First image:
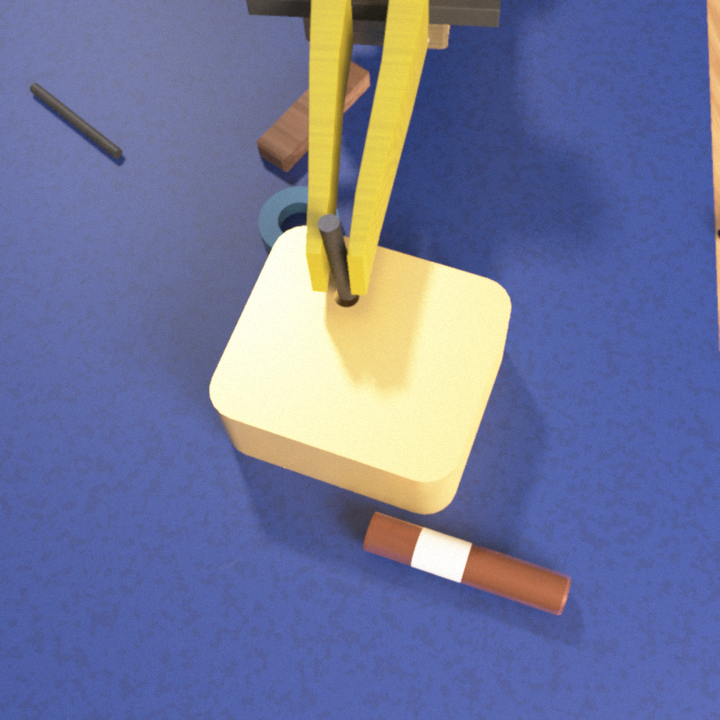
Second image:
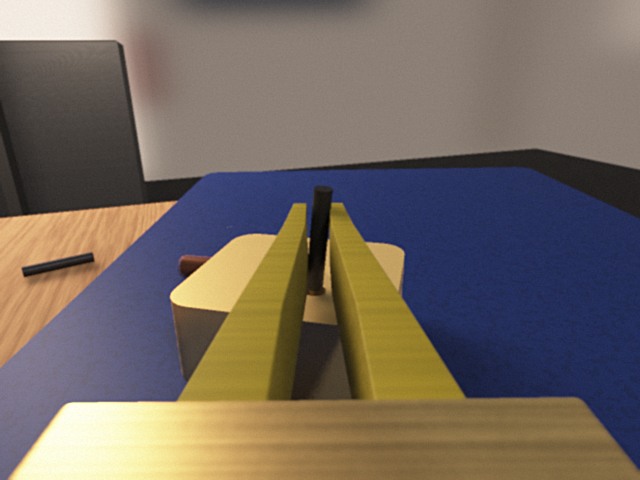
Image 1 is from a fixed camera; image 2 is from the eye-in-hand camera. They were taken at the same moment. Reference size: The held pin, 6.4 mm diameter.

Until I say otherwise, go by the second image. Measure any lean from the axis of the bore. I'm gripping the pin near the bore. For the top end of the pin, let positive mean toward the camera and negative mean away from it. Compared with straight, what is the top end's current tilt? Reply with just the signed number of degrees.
3.7
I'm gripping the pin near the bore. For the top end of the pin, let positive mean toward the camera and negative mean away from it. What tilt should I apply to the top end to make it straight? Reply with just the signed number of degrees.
-3.7
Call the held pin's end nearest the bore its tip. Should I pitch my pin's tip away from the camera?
No.
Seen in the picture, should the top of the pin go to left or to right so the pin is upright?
left
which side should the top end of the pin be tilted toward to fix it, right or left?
left
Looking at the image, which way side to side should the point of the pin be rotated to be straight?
Right
